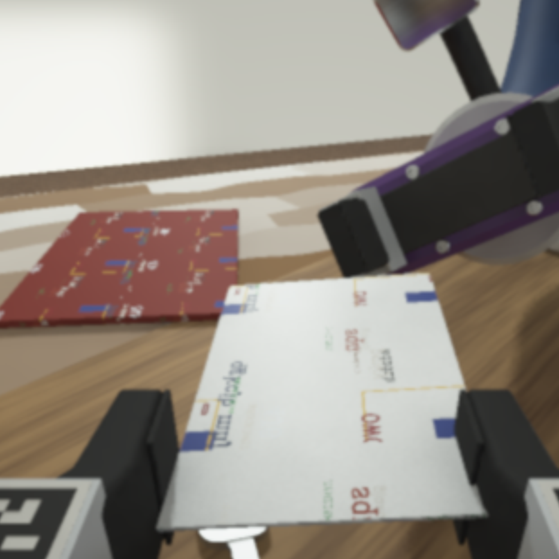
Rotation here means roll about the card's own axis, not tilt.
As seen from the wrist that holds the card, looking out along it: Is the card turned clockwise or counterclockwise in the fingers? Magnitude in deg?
5° counterclockwise
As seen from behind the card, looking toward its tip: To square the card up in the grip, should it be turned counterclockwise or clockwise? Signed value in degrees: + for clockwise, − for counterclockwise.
5
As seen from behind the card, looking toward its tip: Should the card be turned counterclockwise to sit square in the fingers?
no
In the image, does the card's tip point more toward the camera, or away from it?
away
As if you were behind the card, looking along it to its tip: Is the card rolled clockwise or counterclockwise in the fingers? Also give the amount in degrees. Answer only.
5° counterclockwise
